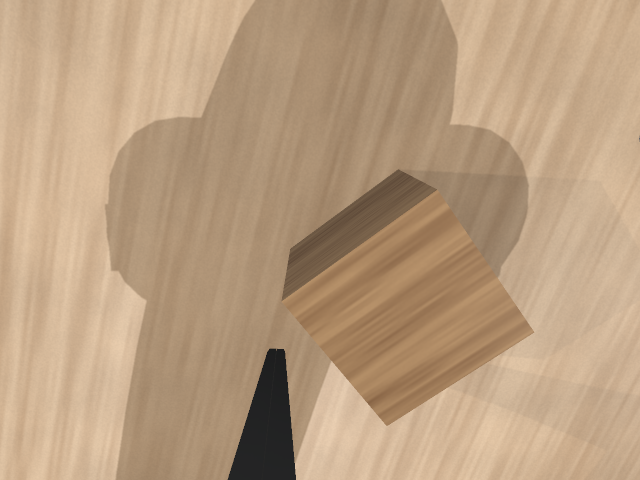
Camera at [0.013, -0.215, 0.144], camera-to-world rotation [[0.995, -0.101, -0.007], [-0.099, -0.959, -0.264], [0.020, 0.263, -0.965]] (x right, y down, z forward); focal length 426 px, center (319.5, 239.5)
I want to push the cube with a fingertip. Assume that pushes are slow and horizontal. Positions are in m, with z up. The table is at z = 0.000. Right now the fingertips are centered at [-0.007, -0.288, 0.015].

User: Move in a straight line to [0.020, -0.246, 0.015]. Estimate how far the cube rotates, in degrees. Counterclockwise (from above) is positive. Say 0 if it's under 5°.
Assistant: -36

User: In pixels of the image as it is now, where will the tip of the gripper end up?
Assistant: [345, 226]

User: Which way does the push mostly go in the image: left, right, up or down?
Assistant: up

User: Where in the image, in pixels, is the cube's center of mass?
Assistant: [393, 284]

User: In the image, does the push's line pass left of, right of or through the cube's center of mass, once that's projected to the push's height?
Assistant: Left of it
